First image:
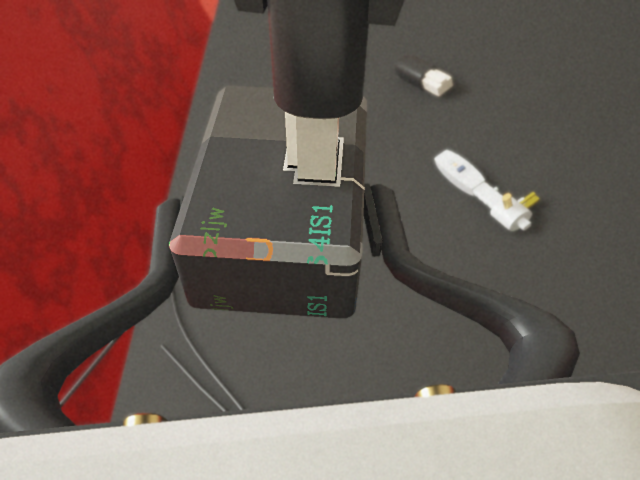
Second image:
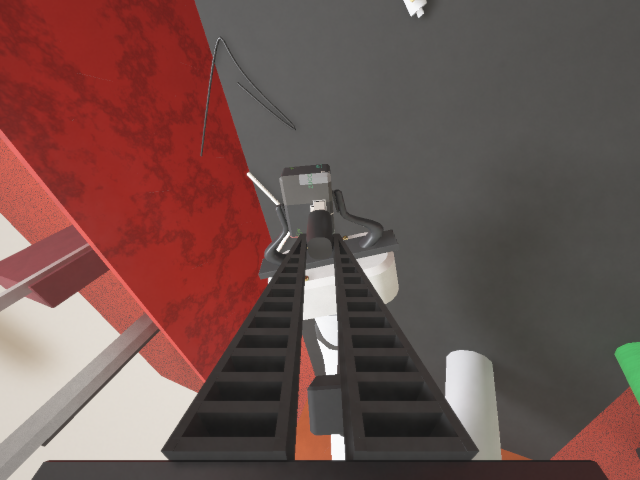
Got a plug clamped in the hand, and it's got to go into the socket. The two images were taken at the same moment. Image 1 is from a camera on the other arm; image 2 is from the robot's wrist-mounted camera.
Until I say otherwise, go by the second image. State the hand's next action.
It's lined up and straight, so push it straight in.
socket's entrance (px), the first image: (319, 159)
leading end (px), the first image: (318, 158)
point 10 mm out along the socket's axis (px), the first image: (319, 116)
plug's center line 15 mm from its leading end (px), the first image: (319, 89)
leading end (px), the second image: (319, 209)
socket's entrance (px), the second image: (320, 209)
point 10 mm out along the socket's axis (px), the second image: (320, 216)
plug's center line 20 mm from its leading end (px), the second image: (319, 225)
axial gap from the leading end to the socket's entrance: 0 mm
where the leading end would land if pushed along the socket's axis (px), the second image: (319, 209)
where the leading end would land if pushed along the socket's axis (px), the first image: (318, 159)
